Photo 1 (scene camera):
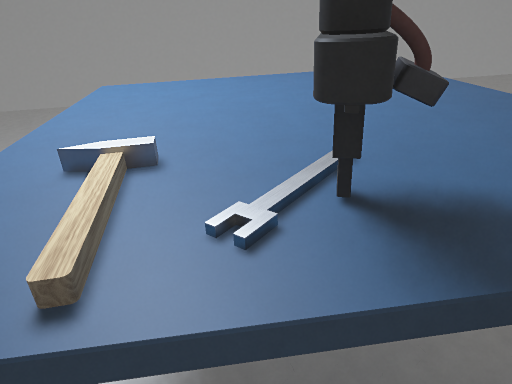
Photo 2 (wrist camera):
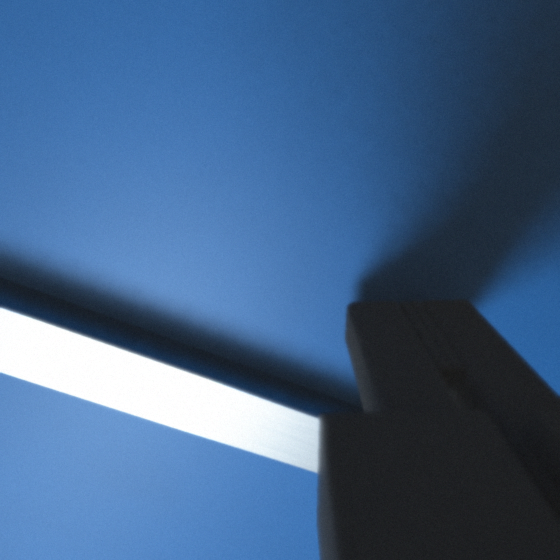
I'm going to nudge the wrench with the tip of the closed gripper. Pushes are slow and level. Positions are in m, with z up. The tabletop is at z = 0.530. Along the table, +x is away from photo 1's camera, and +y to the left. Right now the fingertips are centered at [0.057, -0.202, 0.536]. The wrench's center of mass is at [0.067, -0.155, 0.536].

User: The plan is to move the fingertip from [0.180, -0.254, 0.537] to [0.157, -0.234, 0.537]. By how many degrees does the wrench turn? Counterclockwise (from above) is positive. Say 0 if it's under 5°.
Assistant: 0
